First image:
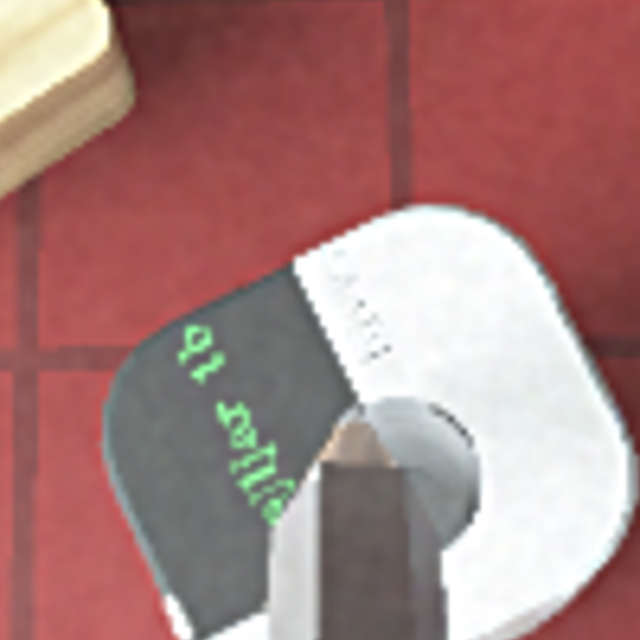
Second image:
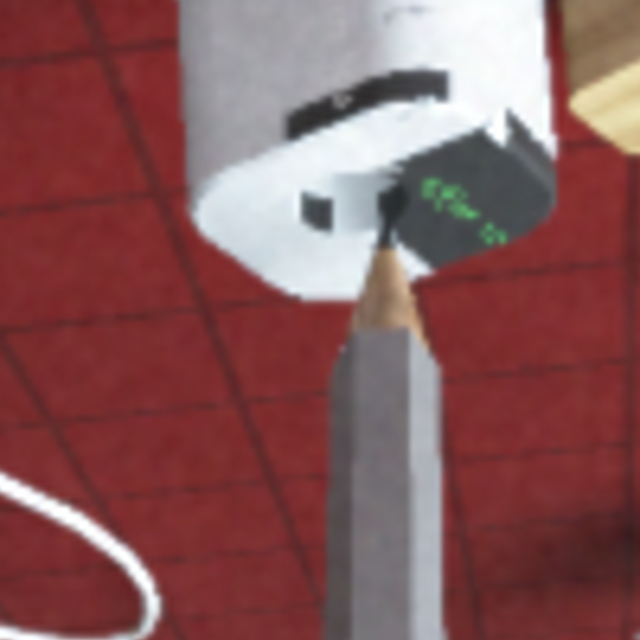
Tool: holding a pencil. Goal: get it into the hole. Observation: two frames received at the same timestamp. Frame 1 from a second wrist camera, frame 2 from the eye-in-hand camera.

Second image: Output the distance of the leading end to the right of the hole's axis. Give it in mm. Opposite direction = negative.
3.1

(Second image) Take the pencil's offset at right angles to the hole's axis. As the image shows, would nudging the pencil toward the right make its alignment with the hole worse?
Yes

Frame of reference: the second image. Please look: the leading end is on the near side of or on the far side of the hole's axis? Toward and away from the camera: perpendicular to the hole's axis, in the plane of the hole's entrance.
Far side

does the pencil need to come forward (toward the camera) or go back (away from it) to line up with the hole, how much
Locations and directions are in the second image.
forward, 4.1 mm

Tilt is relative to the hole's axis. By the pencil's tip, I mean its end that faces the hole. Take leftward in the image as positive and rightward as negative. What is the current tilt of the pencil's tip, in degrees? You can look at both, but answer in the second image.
-3°

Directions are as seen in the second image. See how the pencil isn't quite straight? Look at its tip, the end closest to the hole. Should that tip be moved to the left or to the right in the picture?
Left

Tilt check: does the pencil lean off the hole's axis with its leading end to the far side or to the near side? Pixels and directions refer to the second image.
Far side

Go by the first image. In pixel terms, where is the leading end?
(354,414)

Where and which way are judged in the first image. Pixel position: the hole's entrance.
(398,481)

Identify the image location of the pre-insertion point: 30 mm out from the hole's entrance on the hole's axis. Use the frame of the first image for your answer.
(397,422)

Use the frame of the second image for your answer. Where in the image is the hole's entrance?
(351,203)

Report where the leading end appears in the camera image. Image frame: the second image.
(385,227)

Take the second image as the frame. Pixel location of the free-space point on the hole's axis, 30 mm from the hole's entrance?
(371,502)

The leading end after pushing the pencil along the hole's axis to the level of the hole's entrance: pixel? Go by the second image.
(385,224)

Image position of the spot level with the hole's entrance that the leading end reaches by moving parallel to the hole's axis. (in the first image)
(354,415)

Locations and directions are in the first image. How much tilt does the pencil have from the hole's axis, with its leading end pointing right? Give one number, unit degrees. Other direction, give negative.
-1
